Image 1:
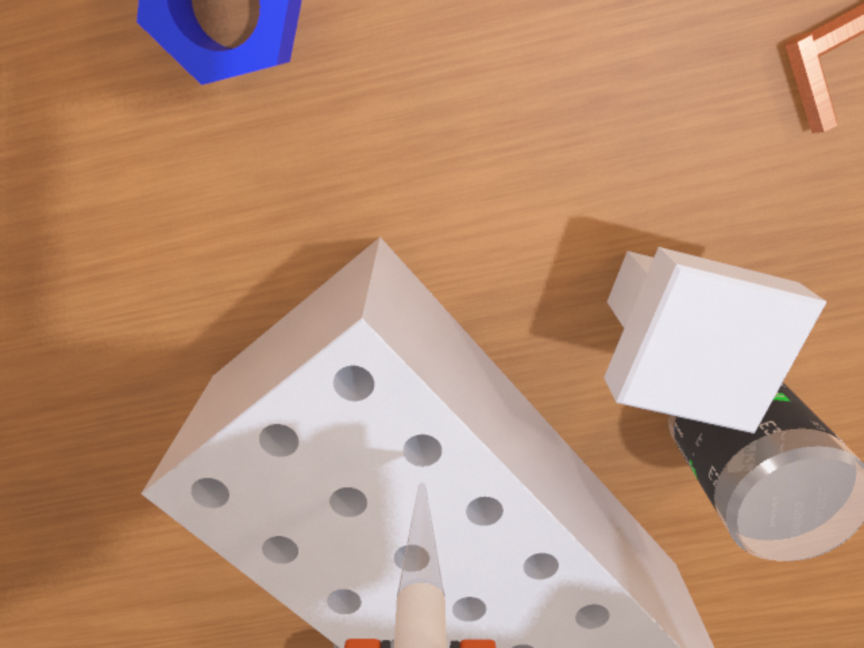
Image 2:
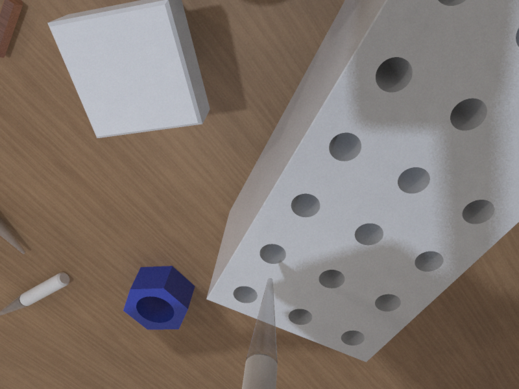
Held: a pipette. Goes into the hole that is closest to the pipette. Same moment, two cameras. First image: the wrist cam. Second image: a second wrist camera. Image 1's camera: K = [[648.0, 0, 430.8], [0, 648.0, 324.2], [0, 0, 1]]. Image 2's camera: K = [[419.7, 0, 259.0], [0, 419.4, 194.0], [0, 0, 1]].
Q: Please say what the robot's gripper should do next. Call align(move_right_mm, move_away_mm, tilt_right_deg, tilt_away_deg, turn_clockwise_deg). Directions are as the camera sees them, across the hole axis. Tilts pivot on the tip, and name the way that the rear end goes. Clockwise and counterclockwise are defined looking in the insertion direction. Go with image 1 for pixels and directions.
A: align(0.0, -0.1, 0, 0, 0)
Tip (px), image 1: (422, 485)
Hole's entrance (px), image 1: (422, 450)
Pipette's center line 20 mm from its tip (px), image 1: (421, 555)
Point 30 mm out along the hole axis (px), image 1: (421, 546)
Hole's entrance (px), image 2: (272, 254)
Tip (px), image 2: (270, 279)
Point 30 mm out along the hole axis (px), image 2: (265, 325)
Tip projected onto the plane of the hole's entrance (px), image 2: (272, 254)
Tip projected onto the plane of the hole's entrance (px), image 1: (422, 450)
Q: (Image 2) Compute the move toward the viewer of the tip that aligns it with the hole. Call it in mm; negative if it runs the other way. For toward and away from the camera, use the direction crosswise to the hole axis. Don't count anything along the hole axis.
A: 0.0
